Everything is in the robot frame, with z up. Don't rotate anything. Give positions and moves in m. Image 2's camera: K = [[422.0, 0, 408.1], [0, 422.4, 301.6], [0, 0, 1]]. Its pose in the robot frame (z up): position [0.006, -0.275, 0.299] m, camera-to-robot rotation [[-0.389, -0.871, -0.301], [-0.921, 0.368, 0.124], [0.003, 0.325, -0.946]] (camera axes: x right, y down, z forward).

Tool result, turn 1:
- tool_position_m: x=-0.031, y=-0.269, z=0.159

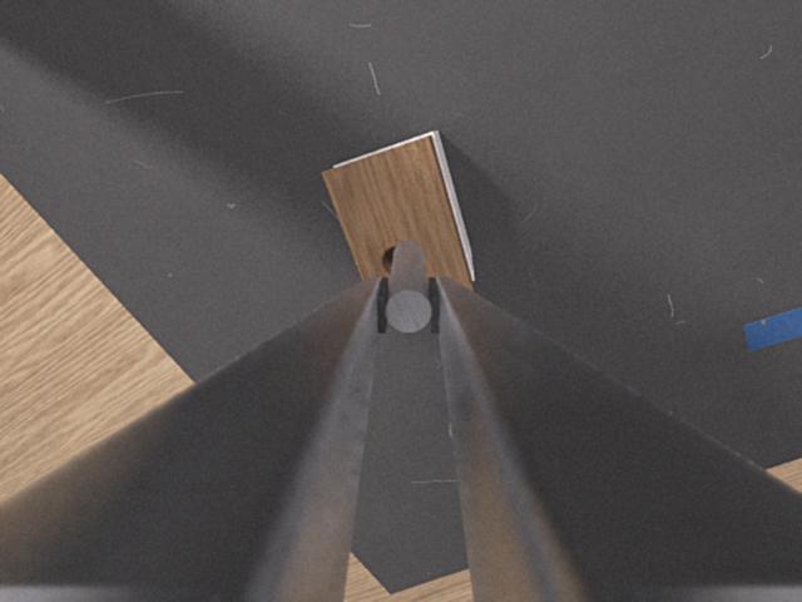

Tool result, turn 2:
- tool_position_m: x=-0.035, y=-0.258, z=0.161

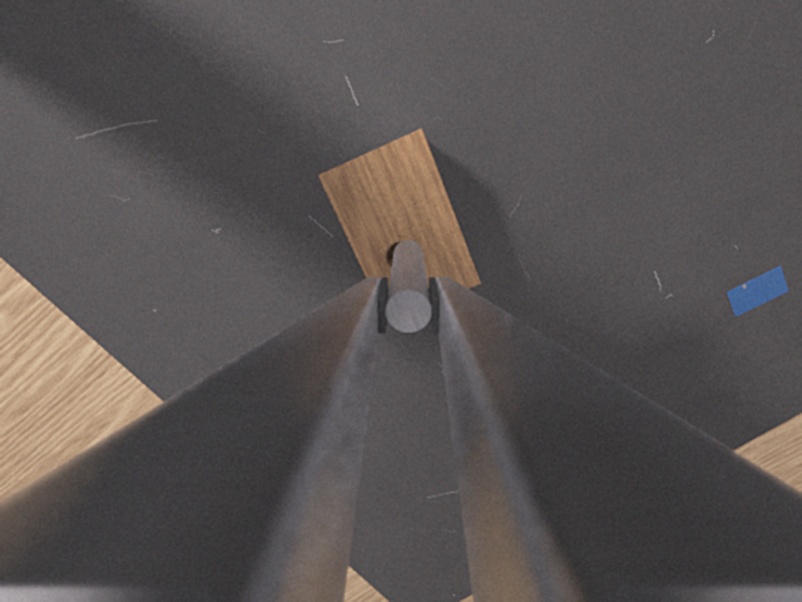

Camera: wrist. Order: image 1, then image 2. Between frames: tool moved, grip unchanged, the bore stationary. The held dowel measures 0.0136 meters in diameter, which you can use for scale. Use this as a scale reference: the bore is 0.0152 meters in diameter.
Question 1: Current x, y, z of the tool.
x=-0.035, y=-0.258, z=0.161
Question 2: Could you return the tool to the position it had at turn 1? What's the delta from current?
x=0.004, y=-0.011, z=-0.002
